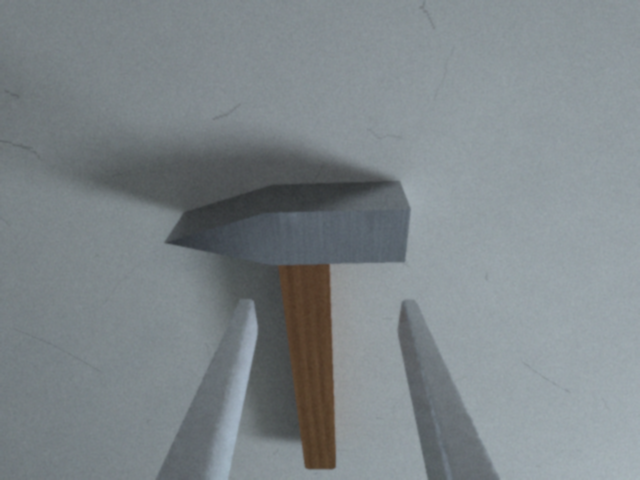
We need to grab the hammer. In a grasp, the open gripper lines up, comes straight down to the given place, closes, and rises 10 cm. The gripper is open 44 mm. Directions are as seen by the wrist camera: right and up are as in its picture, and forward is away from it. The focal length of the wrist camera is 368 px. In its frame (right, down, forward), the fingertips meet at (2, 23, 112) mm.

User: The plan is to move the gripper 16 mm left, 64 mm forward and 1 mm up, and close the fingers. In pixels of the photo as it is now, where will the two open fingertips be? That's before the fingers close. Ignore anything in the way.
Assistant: (245, 286) and (336, 286)

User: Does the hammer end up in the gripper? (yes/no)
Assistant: yes

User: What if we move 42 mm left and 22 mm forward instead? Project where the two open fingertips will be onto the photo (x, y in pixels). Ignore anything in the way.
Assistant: (152, 302) and (271, 303)

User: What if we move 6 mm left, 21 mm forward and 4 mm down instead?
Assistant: (249, 315) and (371, 315)

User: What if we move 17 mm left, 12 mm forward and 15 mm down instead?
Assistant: (210, 350) and (340, 351)

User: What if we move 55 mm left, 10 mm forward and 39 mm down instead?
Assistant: (98, 424) and (228, 425)

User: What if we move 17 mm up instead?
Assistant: (255, 258) and (399, 258)
